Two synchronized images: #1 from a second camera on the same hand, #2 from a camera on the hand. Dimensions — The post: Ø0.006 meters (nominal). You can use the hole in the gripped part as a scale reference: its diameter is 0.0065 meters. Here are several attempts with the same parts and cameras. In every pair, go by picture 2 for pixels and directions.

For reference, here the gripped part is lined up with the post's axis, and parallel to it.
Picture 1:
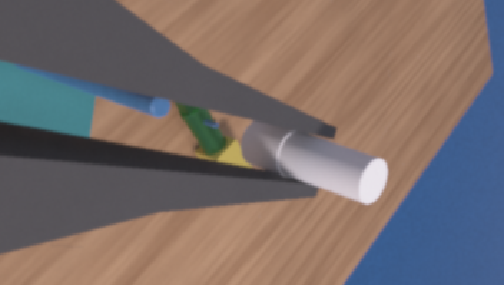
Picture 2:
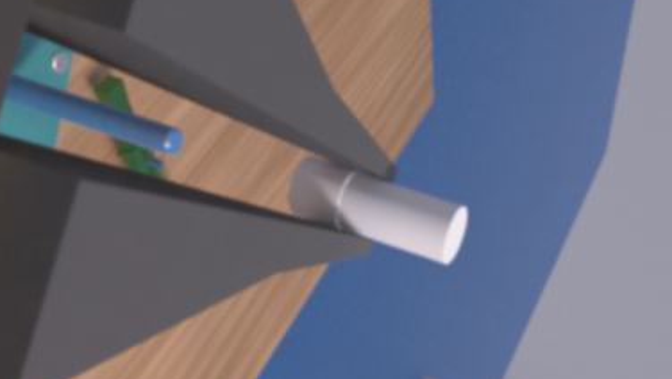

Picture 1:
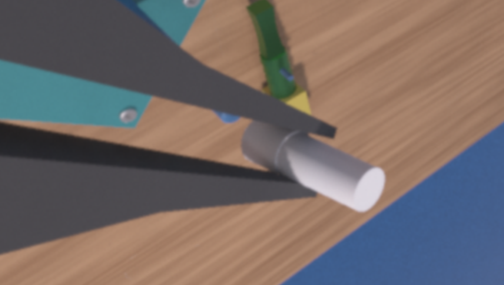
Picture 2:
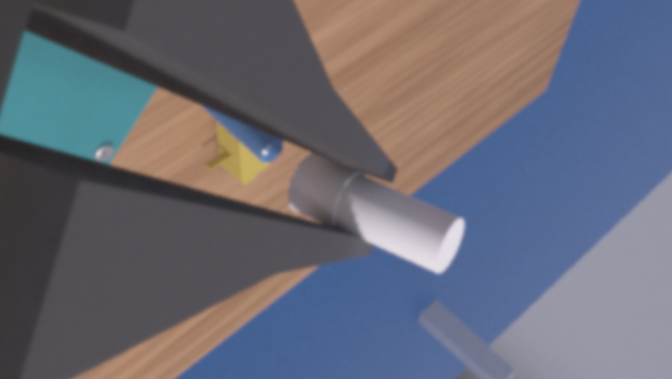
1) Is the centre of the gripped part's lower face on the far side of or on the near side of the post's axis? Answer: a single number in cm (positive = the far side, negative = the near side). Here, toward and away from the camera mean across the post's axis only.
0.23
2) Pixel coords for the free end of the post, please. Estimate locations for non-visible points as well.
(274, 153)
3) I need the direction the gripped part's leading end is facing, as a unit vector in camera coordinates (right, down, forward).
[-0.89, -0.41, 0.18]
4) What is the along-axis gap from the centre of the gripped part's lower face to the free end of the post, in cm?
0.77
